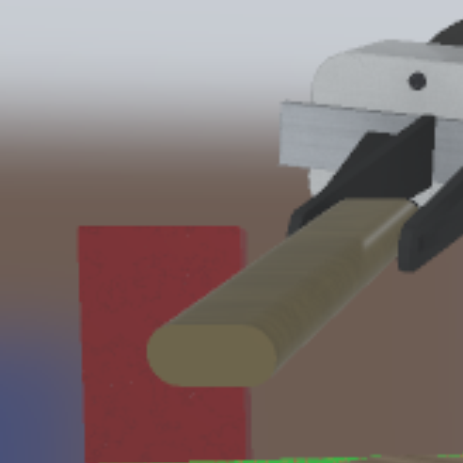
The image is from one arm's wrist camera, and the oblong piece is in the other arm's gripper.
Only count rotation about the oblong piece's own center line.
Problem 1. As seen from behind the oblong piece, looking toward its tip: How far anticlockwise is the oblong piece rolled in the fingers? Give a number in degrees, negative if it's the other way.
-7
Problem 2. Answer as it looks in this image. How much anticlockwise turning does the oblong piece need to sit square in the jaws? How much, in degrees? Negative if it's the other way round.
-7
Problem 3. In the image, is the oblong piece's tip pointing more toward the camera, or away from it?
toward
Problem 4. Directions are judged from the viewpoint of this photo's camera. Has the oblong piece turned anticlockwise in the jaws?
yes
